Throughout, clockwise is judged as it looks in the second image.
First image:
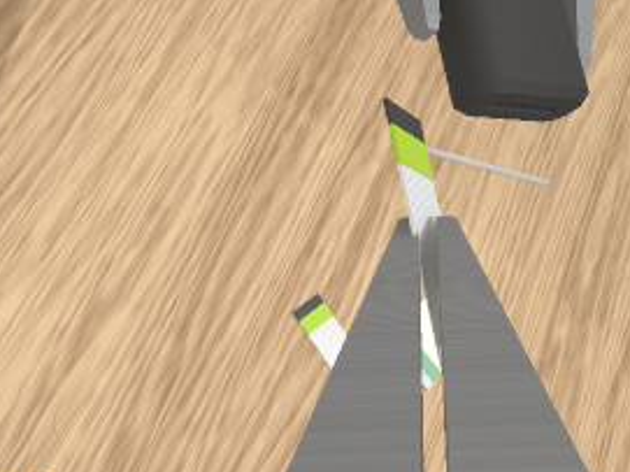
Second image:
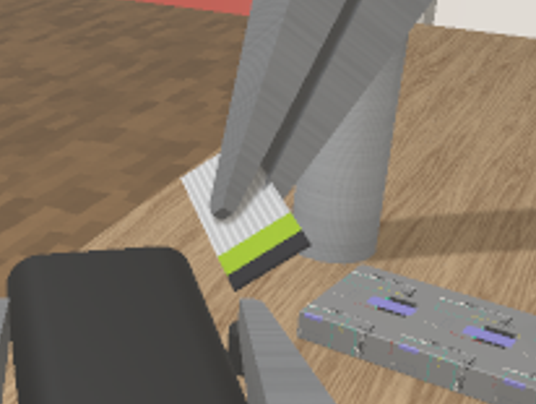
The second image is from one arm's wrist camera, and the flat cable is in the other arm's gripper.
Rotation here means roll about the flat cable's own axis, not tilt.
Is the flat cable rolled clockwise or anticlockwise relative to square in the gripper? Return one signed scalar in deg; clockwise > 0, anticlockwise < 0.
22
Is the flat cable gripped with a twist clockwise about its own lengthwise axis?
Yes
